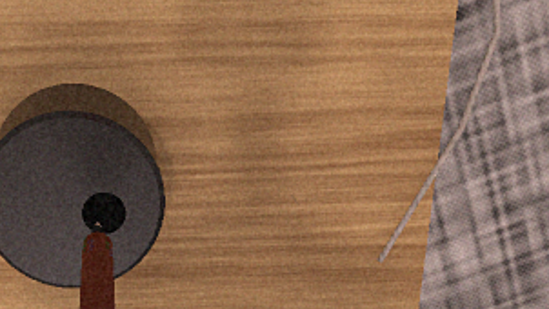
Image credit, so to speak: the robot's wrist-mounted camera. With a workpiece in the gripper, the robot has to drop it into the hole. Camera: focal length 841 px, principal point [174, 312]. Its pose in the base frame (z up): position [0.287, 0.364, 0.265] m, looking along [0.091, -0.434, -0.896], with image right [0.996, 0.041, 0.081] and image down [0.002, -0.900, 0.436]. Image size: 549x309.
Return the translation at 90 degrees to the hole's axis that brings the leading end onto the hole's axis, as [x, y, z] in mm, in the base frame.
[1.8, -1.3, 0.0]
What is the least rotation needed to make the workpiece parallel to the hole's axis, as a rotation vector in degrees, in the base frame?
[0, 0, 0]
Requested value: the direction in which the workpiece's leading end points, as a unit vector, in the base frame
[0.00, 0.00, -1.00]
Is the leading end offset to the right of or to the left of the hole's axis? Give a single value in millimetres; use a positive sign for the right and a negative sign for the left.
-2
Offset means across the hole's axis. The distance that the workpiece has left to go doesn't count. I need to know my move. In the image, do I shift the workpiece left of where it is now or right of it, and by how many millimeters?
Right of it, 2 mm
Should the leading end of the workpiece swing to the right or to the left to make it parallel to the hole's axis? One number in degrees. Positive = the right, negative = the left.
0
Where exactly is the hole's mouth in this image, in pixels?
[104, 213]
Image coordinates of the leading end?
[97, 223]
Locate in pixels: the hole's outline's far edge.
[104, 234]
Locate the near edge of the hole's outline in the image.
[103, 192]
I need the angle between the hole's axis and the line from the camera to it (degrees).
19°
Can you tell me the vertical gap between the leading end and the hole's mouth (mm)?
12 mm
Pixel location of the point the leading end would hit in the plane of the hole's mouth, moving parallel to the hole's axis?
[97, 209]
